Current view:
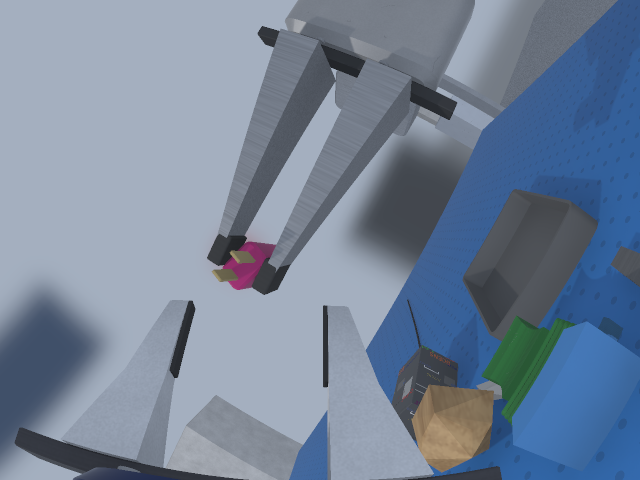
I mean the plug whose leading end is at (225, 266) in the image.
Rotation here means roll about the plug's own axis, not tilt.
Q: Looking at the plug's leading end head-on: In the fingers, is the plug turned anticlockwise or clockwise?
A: clockwise

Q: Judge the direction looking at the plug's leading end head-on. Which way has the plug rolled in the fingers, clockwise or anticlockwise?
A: clockwise
